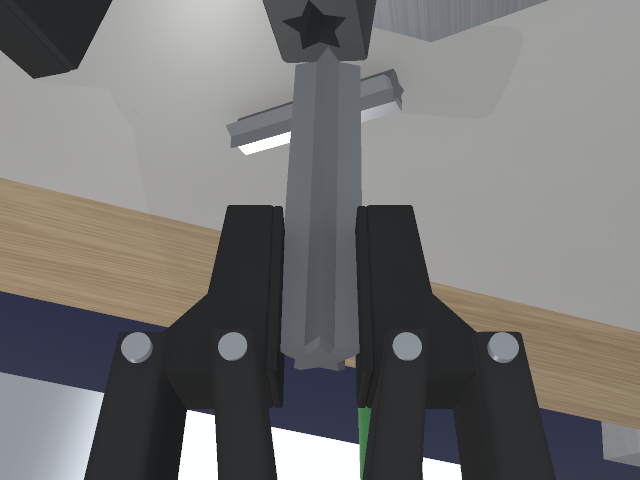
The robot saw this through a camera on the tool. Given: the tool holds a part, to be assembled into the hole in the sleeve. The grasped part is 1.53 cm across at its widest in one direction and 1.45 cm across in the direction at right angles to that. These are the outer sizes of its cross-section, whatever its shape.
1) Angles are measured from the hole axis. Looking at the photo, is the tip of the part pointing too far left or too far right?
It's pointing too far left.
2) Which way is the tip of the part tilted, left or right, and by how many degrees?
Left, 6 degrees
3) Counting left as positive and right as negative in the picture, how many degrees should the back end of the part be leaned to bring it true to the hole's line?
6°
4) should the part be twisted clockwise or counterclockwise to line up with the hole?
counterclockwise
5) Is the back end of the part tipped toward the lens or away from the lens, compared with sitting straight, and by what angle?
Toward the lens, 6°
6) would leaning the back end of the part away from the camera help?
yes
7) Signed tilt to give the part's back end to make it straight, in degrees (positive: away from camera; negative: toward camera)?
+6°
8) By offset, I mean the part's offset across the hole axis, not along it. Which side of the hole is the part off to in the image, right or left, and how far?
Right, 5.0 mm
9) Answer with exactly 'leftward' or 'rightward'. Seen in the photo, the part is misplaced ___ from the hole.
rightward
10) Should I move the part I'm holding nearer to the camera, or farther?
I should move it nearer.
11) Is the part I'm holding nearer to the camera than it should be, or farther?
It's farther than it should be.
